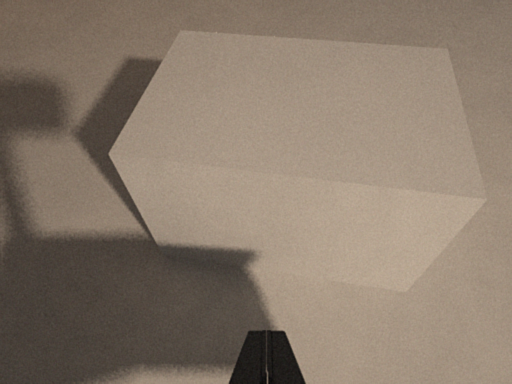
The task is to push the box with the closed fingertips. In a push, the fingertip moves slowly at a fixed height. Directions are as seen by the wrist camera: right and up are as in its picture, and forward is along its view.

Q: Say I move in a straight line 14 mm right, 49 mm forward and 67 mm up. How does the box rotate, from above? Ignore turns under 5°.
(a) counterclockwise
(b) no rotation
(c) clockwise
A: b
